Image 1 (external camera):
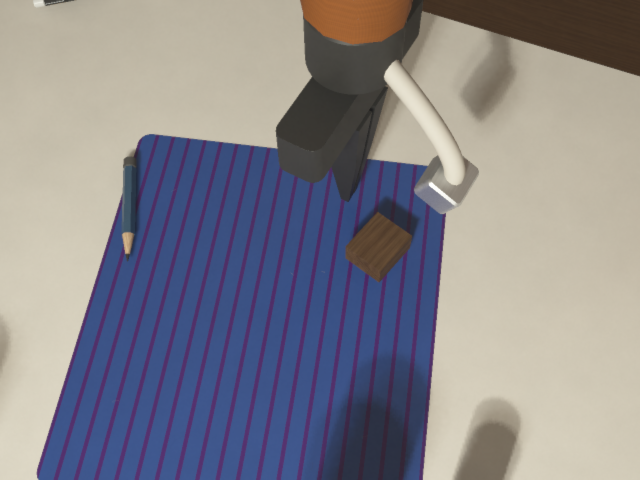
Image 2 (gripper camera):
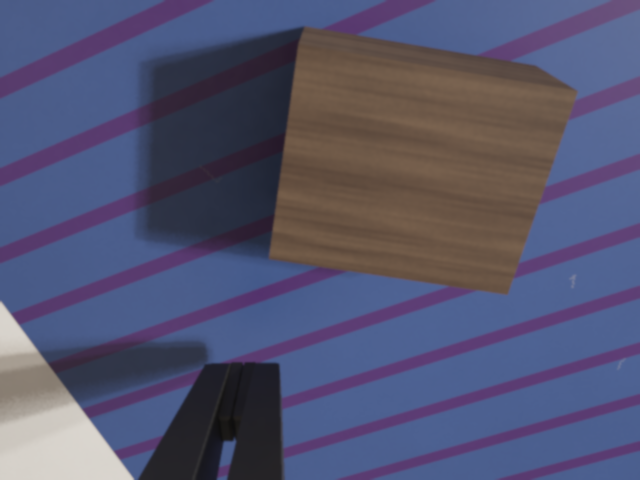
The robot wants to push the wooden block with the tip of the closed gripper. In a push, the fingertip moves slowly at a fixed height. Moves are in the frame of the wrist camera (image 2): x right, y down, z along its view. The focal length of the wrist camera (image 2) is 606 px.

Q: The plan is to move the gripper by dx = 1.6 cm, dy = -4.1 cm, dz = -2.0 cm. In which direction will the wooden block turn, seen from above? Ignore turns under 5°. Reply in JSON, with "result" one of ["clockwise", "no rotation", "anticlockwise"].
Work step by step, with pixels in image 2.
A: The push goes from (245, 372) to (327, 151).
In image 2, it goes mostly up.
The center of mass is at (405, 159).
The push's line passes left of the center of mass.
Pushing up, left of the center of mass, turns it clockwise.
Answer: {"result": "clockwise"}

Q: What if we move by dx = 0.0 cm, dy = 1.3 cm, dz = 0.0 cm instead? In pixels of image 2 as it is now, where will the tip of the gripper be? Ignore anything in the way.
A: (245, 437)

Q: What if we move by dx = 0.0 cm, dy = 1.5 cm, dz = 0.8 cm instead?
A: (249, 437)
